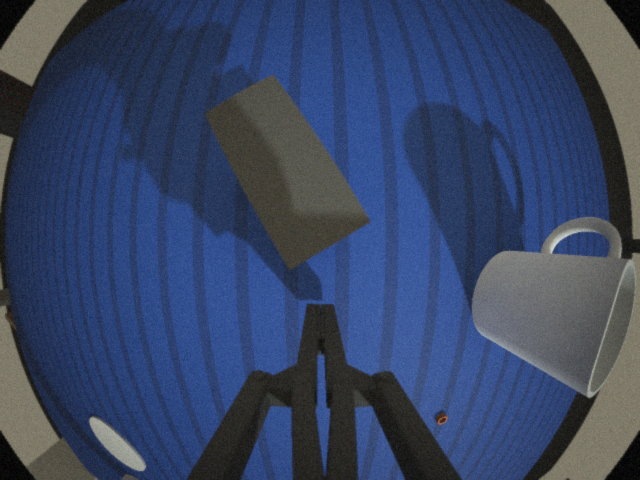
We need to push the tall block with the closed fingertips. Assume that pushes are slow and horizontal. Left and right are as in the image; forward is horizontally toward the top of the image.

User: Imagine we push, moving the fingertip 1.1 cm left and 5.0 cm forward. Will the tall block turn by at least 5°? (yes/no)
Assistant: no

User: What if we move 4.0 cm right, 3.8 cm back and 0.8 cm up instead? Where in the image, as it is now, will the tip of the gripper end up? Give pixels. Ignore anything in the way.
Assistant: (386, 370)

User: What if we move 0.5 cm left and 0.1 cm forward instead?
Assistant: (312, 310)
